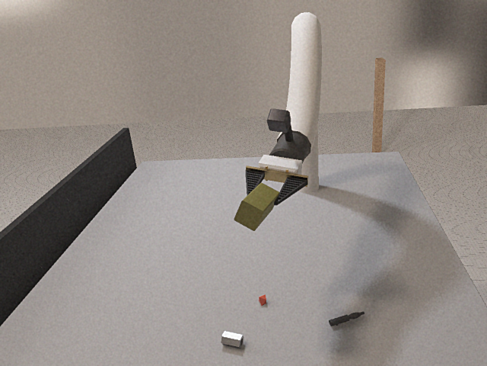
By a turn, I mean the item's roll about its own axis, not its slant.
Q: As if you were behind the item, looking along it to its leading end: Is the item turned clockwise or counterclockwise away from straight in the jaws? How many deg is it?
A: 19° counterclockwise
